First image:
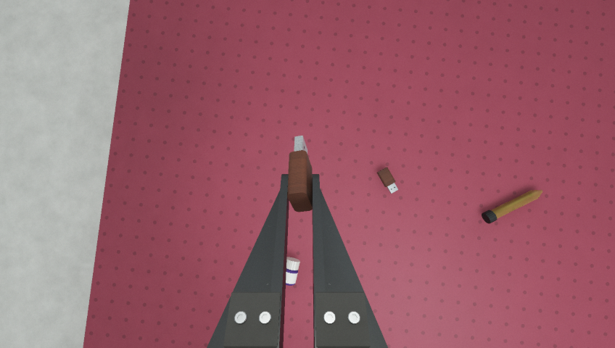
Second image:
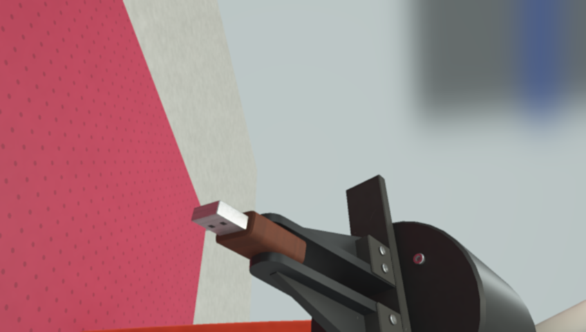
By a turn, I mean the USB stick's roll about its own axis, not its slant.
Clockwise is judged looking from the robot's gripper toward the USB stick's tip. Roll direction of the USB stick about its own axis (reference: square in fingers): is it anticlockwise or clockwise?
Anticlockwise

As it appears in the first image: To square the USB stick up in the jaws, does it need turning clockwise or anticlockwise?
Clockwise

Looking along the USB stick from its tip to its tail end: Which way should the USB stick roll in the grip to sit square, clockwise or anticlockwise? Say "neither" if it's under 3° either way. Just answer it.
Anticlockwise
